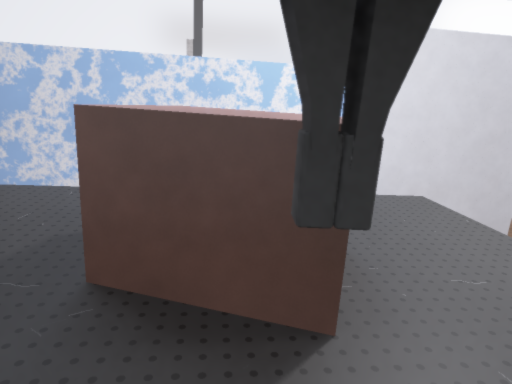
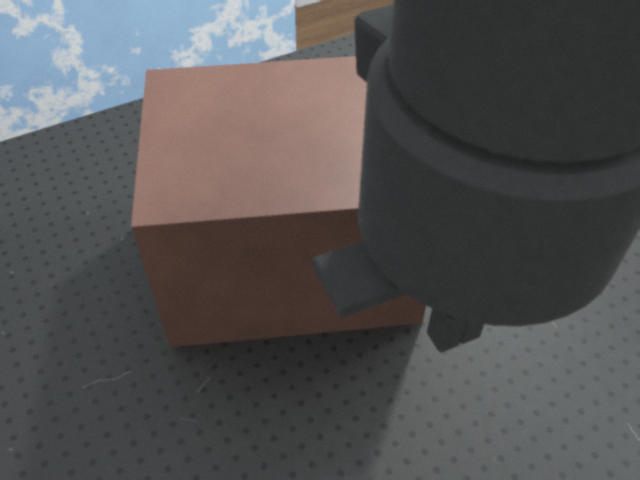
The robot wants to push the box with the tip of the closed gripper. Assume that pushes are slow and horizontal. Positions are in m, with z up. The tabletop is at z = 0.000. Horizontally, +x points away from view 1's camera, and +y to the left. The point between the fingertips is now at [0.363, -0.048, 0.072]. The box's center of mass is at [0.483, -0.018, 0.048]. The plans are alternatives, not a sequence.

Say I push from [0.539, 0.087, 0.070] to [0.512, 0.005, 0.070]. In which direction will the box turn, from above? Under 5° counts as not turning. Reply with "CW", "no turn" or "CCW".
CW

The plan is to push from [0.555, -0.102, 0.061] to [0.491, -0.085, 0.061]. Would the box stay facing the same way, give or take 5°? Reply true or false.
false

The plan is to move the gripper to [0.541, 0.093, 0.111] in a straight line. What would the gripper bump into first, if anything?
The box
